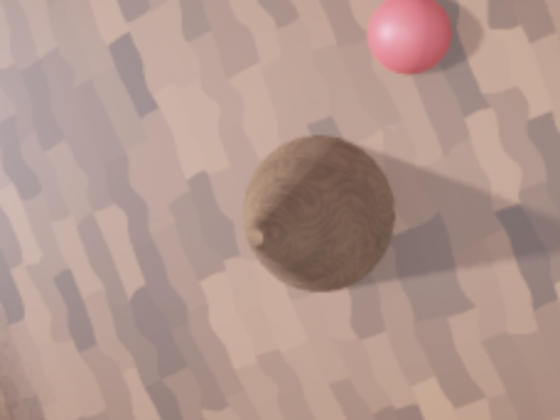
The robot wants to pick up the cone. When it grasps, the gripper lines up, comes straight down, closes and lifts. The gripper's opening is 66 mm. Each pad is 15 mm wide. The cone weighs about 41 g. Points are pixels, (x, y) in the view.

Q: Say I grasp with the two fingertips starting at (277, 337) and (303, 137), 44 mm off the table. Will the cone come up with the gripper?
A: Yes
